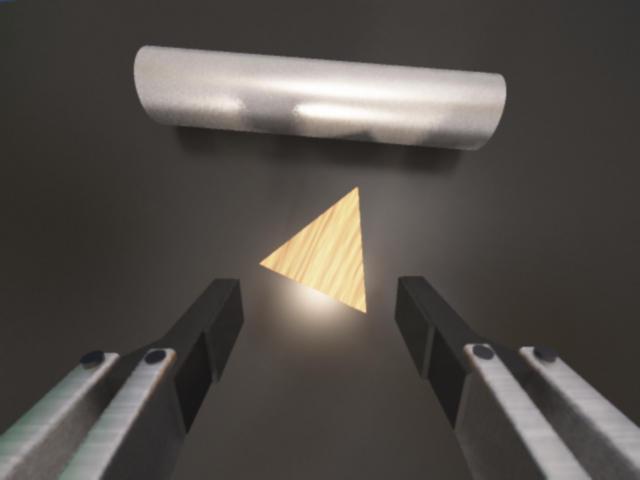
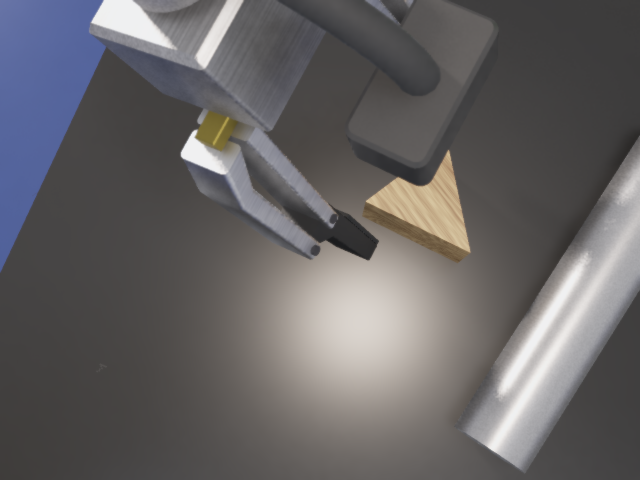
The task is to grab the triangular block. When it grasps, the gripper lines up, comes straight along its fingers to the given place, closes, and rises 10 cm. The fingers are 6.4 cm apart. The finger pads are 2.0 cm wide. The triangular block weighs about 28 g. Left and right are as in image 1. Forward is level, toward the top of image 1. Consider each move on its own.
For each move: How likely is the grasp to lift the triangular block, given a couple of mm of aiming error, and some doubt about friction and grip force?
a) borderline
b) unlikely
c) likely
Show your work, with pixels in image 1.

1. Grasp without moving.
Open fingertips: (242, 300) and (396, 298)
Their height above the table: 3.8 cm
Way in: clear.
The fingers overlap it by 0.6 cm from their tips.
They meet a corner or a slope.
That's too steep for friction to hold.
Answer: b

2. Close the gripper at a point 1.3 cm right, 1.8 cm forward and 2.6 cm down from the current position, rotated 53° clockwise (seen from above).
Open fingertips: (307, 215) and (383, 312)
Their height above the table: 1.2 cm
Way in: clear.
The fingers overlap it by 4.0 cm from their tips.
Width at the pads: 4.2 cm
Once gripped, the pads press on it head-on.
Weight: about 28 g
Center of mass: (326, 258)
The pads can hold that.
Answer: c

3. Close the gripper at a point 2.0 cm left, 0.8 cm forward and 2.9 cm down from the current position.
Open fingertips: (219, 282) and (341, 280)
Their height above the table: 0.8 cm
Way in: a finger hits the triangular block at (365, 312).
Answer: b

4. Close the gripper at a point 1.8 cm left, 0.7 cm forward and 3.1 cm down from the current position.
Open fingertips: (225, 285) and (345, 284)
Their height above the table: 0.7 cm
Way in: a finger hits the triangular block at (365, 312).
Answer: b

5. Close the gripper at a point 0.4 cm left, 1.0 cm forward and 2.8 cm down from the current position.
Open fingertips: (249, 278) and (372, 276)
Their height above the table: 1.0 cm
Way in: clear.
The fingers overlap it by 3.5 cm from their tips.
Width at the pads: 4.2 cm
Once gripped, the pads press on it head-on.
Weight: about 28 g
Center of mass: (326, 258)
The pads can hold that.
Answer: c

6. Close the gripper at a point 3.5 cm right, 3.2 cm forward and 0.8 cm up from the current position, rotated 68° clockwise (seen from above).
Open fingertips: (372, 153) and (440, 294)
Their height above the table: 4.6 cm
Way in: clear.
Between the pads: nothing. They close 0.1 cm to the side of it.
Answer: b
